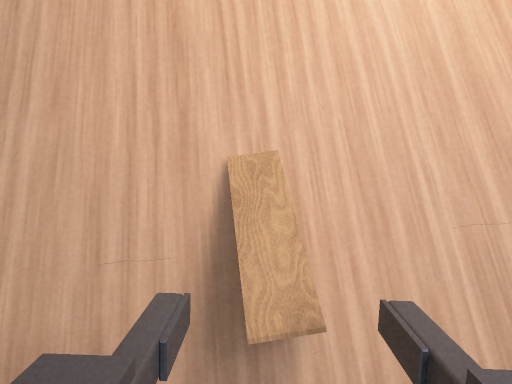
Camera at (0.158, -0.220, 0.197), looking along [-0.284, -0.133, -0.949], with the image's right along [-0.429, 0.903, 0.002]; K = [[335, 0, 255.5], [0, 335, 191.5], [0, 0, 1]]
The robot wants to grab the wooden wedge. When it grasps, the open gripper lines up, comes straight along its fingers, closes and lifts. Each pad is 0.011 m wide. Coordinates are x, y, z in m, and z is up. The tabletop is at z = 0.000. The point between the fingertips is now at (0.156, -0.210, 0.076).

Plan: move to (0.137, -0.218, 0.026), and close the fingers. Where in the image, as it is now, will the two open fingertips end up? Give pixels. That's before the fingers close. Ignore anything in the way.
(212, 263) and (340, 268)

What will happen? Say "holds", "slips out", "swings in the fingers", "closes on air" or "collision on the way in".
holds

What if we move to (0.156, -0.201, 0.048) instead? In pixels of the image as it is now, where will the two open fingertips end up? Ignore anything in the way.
(222, 317) and (377, 322)

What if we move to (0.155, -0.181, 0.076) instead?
(269, 346) and (463, 353)
